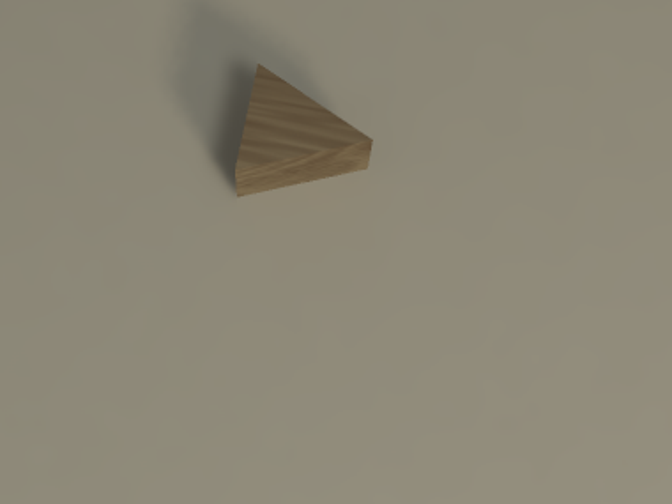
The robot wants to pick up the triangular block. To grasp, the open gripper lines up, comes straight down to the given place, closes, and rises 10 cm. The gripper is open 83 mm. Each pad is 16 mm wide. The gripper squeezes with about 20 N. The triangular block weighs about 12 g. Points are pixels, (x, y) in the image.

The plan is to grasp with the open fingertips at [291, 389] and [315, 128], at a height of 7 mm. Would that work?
No
